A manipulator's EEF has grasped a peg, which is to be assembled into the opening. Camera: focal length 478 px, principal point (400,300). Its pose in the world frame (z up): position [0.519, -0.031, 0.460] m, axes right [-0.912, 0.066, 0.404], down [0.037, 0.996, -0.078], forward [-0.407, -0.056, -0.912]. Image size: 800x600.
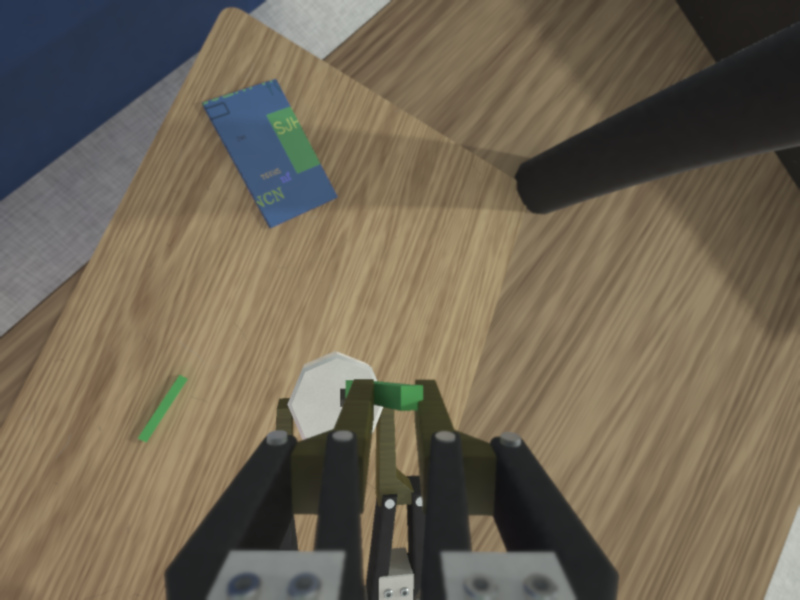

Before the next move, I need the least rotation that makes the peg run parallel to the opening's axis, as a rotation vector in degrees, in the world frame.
[-3, 14, 1]
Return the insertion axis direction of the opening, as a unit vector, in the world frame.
[-0.25, -0.01, -0.97]
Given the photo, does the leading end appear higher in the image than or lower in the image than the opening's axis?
Higher
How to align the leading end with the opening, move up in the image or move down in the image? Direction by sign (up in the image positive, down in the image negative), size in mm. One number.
-7
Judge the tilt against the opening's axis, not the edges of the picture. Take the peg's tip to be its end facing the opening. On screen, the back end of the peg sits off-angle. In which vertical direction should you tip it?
Down
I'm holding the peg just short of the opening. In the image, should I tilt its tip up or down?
Up
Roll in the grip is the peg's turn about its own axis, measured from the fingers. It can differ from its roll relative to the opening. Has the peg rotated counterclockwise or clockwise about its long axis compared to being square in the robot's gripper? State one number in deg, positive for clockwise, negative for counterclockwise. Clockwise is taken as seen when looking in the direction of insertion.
-1
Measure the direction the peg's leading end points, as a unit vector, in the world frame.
[0.00, 0.04, -1.00]
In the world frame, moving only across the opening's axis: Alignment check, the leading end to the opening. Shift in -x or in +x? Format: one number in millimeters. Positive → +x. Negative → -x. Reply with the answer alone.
1
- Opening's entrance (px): (349,397)
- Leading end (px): (354,389)
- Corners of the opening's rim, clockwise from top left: (340,388), (358,388), (358,406), (340,407)
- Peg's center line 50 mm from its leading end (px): (406,397)
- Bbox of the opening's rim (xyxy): [340, 388, 358, 407]
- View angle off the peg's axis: 18°
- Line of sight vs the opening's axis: 9°
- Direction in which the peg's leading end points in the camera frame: [-0.40, 0.12, 0.91]
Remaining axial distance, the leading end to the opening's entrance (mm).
Unclear from nearly end-on: probably 20 to 42 mm. A side view would help.
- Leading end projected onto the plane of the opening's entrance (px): (350,382)
